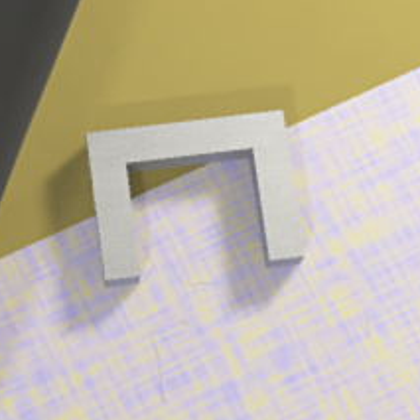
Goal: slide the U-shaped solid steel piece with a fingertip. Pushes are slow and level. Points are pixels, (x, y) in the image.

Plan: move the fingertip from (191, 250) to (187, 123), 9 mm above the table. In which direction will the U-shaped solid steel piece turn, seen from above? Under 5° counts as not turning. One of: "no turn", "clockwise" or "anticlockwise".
no turn
